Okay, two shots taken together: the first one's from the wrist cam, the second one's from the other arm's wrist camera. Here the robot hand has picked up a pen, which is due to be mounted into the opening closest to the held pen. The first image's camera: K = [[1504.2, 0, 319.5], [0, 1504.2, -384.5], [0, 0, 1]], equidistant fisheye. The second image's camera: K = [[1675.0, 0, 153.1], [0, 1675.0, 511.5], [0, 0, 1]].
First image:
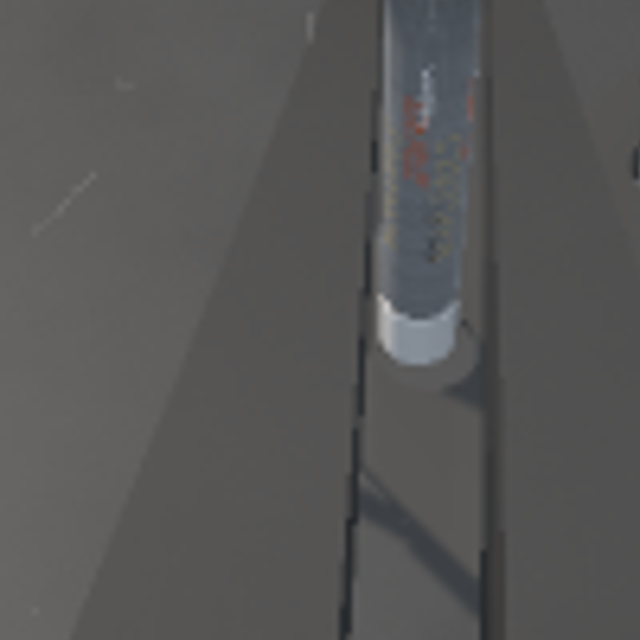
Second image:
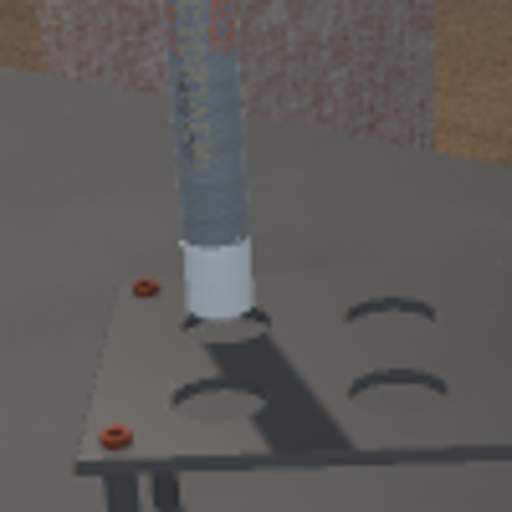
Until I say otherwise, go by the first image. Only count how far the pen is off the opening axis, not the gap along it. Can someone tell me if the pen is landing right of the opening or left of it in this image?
It's landing left of it.
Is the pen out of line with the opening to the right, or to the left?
left
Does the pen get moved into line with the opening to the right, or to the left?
right
